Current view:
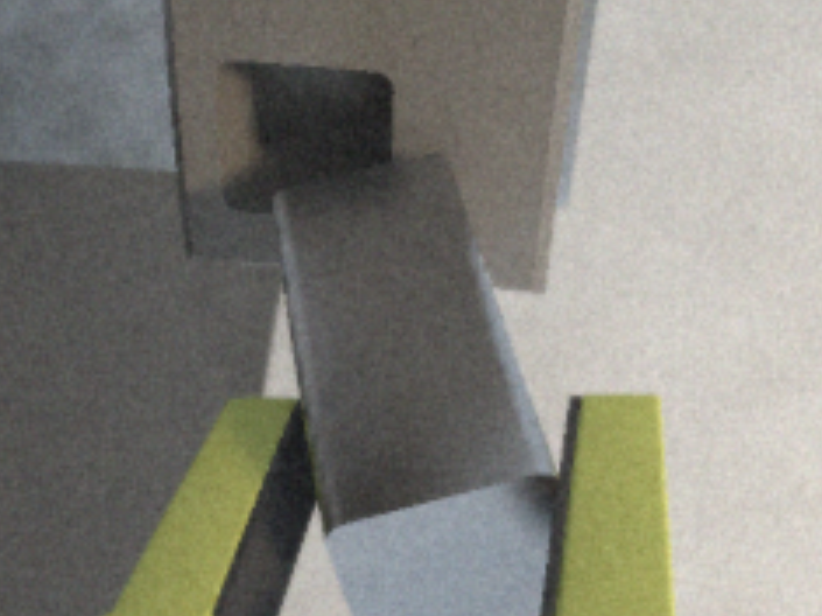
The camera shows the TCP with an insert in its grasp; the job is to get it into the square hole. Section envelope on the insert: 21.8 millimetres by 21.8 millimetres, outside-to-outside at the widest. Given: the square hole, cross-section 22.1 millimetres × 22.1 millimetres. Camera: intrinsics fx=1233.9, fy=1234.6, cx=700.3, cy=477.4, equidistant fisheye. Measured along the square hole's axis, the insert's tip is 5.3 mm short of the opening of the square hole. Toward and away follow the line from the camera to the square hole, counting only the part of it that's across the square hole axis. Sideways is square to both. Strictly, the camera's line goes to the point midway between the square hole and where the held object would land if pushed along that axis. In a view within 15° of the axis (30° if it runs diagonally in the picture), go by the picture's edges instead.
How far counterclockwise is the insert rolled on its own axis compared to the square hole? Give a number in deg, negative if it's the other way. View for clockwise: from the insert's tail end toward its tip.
+10

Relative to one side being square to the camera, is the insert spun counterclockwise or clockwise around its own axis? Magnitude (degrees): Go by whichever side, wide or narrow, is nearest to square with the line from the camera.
1 degree clockwise

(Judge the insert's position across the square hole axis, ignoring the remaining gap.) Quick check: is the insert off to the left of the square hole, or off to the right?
It's off to the right.

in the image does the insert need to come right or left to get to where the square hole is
left

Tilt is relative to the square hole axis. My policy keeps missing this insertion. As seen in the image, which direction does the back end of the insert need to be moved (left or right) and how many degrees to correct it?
Left, 17 degrees

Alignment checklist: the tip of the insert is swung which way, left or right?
left

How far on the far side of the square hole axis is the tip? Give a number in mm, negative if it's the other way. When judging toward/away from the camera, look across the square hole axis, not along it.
+6.5

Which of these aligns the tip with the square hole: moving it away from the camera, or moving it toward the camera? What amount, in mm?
6.5 mm toward
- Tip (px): [373, 241]
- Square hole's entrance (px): [303, 144]
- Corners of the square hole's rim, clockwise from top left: [213, 59], [395, 73], [390, 225], [223, 210]
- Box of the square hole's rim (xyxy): [213, 59, 395, 225]
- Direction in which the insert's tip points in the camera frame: [-0.33, -0.72, 0.61]
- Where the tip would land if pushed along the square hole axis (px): [381, 216]
